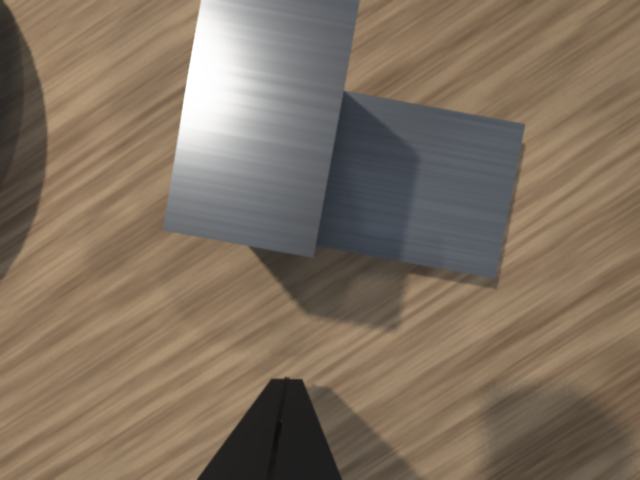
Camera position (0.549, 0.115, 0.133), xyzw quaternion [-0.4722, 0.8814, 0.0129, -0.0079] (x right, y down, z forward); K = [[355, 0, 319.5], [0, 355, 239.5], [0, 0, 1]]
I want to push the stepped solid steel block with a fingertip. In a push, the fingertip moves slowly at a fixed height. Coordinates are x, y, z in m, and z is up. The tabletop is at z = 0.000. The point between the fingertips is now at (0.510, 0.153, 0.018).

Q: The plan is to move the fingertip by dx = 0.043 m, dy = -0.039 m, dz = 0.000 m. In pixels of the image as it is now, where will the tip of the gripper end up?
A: (314, 213)

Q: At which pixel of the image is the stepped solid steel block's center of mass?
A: (321, 159)

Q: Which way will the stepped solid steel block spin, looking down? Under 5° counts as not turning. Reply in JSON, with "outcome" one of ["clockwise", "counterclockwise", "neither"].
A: {"outcome": "neither"}

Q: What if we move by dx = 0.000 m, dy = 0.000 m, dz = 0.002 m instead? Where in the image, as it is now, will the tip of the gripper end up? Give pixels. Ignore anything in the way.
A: (286, 392)
